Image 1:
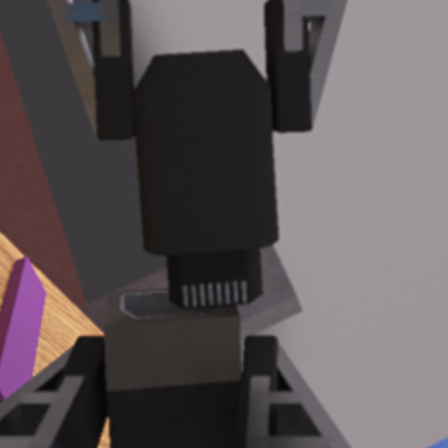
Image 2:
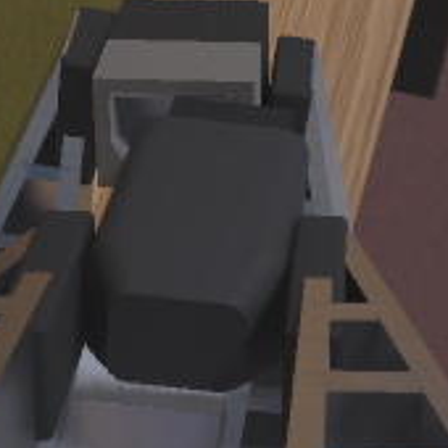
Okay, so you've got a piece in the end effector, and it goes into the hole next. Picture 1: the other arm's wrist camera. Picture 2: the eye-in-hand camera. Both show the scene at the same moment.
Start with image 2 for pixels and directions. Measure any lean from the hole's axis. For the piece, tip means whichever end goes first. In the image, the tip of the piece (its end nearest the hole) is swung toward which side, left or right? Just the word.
right
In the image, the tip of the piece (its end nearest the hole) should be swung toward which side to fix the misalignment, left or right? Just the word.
left
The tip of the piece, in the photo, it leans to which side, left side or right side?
right
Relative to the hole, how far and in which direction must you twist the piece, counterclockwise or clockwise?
Twist it 5° counterclockwise.
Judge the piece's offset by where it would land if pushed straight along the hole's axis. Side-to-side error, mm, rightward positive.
7.5 mm
